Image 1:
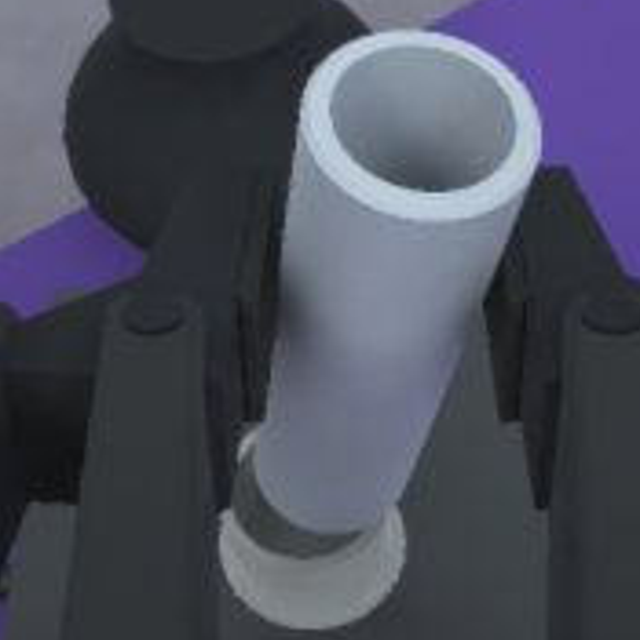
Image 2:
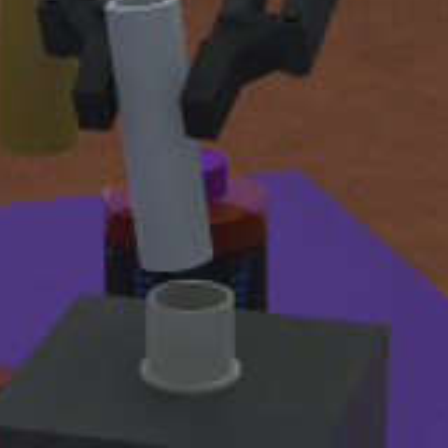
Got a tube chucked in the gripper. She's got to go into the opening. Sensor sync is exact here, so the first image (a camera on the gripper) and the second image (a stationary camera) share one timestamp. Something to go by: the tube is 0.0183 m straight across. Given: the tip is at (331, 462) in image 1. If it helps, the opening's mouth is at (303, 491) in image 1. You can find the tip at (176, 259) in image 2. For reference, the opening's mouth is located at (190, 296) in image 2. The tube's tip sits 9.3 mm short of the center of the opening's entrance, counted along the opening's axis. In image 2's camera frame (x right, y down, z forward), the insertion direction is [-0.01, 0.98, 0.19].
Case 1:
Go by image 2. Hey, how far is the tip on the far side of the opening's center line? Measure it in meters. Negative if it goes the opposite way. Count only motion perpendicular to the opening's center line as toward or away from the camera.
+0.0011

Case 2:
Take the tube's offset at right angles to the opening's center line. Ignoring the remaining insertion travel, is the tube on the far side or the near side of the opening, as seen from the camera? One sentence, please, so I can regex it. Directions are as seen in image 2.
It is on the far side.
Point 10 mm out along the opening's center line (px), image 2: (191, 258)
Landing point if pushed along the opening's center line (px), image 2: (176, 294)
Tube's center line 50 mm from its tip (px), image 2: (150, 66)

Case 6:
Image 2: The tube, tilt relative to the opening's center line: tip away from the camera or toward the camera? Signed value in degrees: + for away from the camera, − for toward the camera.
-3.0

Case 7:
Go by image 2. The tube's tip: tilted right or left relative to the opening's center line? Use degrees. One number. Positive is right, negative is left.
+7.7

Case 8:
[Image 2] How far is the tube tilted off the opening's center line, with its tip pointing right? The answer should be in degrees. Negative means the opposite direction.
+7.7
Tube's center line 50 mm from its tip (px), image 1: (391, 238)
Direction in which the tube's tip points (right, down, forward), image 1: [-0.13, 0.69, 0.71]

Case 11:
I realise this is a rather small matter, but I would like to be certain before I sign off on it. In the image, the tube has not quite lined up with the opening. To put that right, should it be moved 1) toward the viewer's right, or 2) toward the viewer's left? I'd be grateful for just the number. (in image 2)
1
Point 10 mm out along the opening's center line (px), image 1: (298, 459)
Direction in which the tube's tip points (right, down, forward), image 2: [0.12, 0.98, 0.14]
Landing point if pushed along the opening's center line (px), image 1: (334, 491)

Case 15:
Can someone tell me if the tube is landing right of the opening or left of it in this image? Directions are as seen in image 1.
It's landing right of it.

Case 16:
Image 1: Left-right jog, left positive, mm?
3.8 mm

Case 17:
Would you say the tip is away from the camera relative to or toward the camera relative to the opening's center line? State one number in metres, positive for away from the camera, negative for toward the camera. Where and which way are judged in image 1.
-0.0006
